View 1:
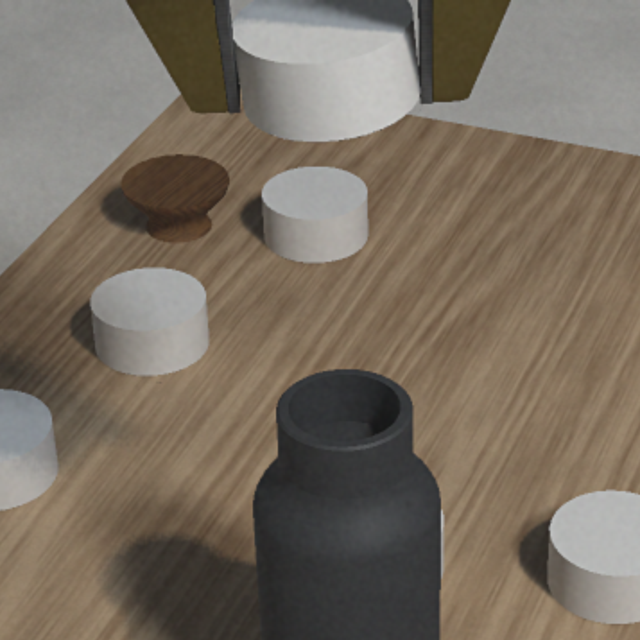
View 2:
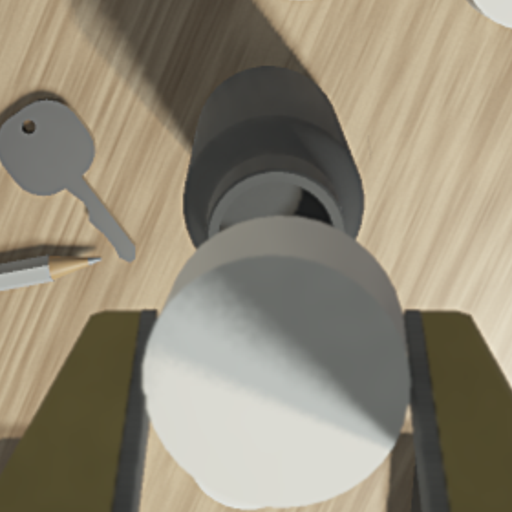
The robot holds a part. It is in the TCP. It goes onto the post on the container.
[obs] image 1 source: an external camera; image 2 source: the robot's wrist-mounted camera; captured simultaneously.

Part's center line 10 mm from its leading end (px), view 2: (279, 362)
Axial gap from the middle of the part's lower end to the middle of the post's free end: 67.9 mm
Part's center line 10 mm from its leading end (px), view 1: (326, 50)
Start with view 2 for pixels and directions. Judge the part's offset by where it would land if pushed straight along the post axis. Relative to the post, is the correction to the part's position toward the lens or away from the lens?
Away from the lens
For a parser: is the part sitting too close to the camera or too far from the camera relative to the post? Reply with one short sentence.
It is too close to the camera.
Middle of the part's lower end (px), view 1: (332, 97)
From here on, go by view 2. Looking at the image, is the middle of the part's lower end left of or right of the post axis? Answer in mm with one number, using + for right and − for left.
-0.1
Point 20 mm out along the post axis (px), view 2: (279, 271)
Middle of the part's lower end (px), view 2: (283, 331)
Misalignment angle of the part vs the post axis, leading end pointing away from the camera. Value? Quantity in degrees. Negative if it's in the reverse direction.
-1
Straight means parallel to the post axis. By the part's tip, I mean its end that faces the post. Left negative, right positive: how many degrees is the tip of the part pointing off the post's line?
5°
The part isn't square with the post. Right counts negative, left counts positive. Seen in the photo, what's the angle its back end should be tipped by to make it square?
-5°
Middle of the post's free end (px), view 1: (344, 406)
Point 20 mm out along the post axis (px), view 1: (342, 327)
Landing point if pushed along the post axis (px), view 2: (273, 200)
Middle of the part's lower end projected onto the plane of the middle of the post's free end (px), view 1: (340, 385)
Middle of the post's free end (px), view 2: (276, 238)
